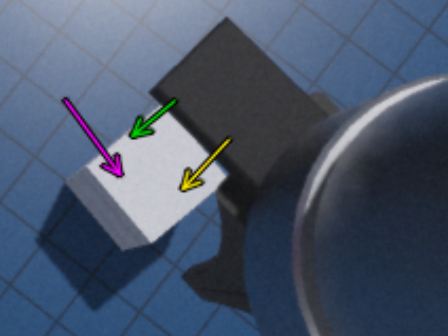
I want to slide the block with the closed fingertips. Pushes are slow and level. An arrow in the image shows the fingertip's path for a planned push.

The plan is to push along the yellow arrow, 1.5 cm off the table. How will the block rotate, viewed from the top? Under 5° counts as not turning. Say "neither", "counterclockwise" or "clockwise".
clockwise
